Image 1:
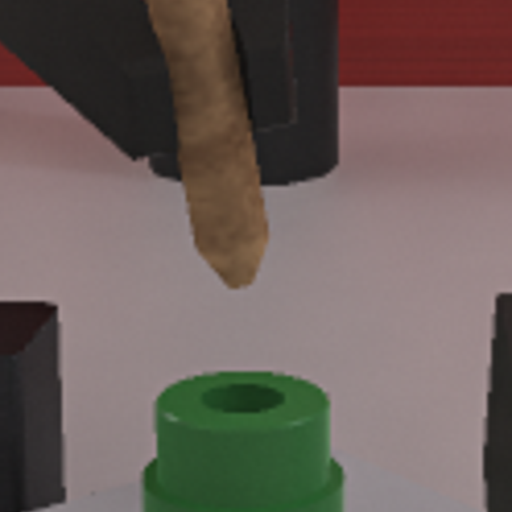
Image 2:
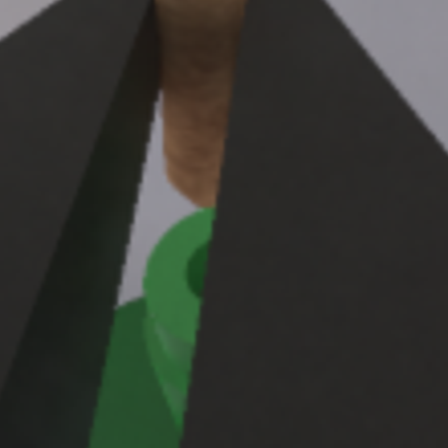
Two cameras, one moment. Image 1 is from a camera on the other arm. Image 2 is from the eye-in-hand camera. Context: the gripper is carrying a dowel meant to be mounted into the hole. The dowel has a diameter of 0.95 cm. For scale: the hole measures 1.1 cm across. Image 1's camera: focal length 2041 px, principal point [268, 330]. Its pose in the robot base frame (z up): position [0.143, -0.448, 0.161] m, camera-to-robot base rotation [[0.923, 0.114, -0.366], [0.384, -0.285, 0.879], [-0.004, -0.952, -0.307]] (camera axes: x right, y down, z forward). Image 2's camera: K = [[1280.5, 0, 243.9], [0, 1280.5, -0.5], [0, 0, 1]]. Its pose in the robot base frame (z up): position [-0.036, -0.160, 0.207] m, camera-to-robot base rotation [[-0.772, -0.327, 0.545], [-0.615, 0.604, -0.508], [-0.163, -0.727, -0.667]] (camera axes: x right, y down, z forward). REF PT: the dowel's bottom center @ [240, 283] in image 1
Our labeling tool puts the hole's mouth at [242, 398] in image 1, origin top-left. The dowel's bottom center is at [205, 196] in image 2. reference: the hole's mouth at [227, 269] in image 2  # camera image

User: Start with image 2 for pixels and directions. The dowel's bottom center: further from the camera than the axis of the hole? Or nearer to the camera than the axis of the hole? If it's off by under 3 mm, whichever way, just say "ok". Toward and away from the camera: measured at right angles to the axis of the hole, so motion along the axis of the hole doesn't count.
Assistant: ok

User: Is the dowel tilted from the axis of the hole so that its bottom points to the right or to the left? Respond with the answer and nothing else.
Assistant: left

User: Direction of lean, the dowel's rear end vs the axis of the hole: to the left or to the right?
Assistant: right

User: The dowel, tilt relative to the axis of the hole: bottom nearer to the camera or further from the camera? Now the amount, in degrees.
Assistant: further, 3 degrees

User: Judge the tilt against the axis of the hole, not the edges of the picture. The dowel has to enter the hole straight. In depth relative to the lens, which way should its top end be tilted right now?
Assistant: Away from the lens
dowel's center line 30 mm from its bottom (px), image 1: [196, 52]
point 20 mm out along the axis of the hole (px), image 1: [241, 248]
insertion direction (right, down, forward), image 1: [0.00, 0.95, 0.31]
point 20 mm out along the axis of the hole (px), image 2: [198, 170]
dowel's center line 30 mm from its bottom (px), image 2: [202, 19]
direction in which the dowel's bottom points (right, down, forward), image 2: [-0.01, 0.73, 0.69]
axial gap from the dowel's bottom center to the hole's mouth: 15.3 mm
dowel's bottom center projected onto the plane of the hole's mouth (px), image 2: [227, 271]
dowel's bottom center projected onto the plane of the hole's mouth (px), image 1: [241, 397]

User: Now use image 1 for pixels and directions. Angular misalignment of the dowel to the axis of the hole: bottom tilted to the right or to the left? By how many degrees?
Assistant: right, 10 degrees

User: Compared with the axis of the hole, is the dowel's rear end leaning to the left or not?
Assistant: yes
